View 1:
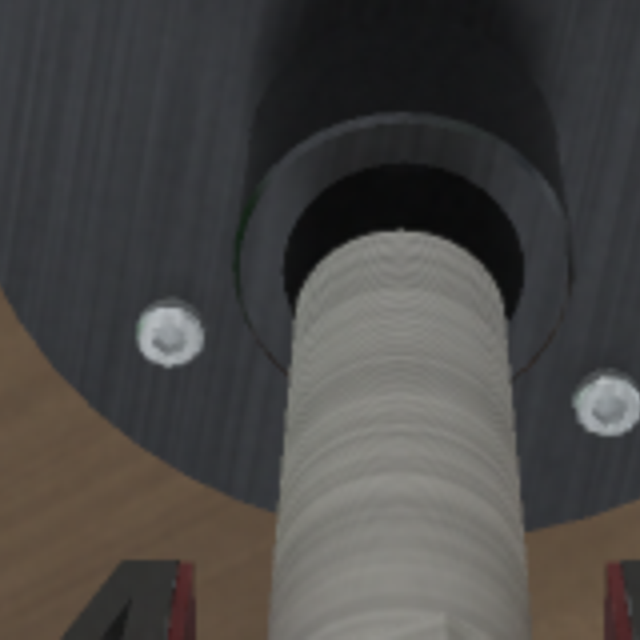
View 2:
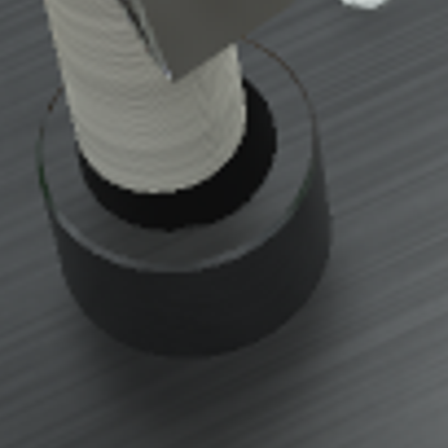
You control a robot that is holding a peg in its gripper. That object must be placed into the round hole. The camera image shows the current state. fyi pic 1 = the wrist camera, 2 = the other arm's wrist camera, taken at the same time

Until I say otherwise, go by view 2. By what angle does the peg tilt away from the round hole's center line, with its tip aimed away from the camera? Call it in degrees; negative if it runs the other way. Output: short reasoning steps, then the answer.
Tip at (162, 127)
10 mm back along its center line: (146, 49)
If it were straight, that would be at (146, 49)
The difference has a component of 0.1 px further from the camera
At about 13.26 px/mm, that's 0.1 / 13.26 = 0.0 mm
Its tail end leans asin(0.0 / 10) = 0° that way
=> 0
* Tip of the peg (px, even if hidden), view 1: (400, 311)
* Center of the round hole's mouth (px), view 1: (403, 271)
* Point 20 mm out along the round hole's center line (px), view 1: (404, 509)
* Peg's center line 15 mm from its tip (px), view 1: (399, 490)
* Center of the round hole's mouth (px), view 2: (177, 143)
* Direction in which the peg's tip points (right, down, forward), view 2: [0.05, 0.55, 0.83]
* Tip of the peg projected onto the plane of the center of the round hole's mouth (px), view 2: (166, 147)
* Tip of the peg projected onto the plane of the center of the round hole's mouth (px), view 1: (400, 283)

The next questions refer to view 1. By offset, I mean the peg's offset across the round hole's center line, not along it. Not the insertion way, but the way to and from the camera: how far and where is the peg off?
0.7 mm too far from the camera
